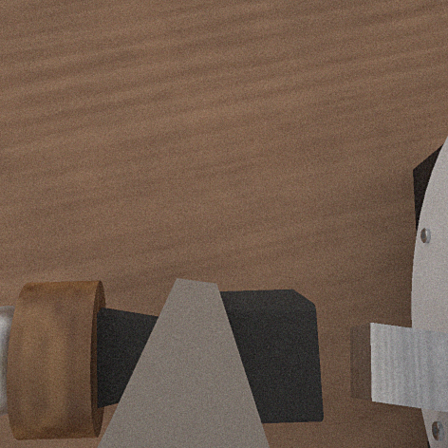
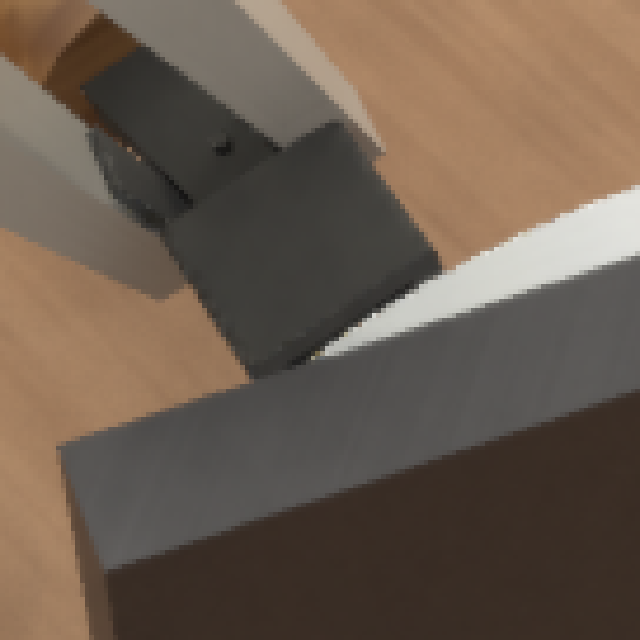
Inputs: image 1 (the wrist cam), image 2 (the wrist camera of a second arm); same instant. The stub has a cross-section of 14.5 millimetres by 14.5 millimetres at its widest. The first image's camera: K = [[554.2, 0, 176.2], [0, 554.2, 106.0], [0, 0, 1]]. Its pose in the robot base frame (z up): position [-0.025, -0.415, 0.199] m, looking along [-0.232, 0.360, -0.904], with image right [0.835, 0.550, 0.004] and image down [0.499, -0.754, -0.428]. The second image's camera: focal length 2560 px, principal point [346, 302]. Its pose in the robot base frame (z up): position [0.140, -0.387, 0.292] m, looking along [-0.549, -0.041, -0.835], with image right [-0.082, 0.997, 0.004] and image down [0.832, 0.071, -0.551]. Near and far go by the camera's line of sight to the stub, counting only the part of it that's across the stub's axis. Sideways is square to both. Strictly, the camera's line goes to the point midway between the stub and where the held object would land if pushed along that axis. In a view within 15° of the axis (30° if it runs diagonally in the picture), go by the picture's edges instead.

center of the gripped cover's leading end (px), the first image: [307, 348]
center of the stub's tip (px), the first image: [360, 361]
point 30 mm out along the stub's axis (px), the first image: [220, 341]
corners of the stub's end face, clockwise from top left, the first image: [350, 327], [370, 322], [371, 401], [350, 397]
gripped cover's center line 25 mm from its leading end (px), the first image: [193, 352]
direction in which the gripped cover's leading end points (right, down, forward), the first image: [1.00, -0.03, 0.01]
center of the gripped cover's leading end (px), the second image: [365, 354]
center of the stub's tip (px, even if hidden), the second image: [394, 427]
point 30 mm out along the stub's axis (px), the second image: [290, 201]
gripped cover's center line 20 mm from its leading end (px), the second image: [271, 219]
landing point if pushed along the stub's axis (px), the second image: [404, 438]
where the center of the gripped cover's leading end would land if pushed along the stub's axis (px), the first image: [356, 355]
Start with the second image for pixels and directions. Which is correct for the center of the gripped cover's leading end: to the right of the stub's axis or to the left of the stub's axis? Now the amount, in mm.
0 mm
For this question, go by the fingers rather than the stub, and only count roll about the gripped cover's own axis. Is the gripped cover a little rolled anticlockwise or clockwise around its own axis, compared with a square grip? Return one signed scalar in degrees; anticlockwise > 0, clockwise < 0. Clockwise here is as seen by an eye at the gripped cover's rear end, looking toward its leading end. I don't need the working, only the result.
14
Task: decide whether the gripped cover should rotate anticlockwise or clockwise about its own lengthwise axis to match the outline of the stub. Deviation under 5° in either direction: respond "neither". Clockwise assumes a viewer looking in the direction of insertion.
anticlockwise
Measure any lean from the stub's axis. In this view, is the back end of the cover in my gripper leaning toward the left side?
Yes
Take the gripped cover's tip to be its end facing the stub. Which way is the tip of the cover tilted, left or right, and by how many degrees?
Right, 9 degrees
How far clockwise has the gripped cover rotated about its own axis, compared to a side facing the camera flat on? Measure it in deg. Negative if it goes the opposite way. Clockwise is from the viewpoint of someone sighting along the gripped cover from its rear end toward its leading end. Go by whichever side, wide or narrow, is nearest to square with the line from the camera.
-3
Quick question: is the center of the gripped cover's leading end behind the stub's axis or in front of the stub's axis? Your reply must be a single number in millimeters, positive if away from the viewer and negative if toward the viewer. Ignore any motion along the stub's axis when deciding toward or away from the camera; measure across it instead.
3
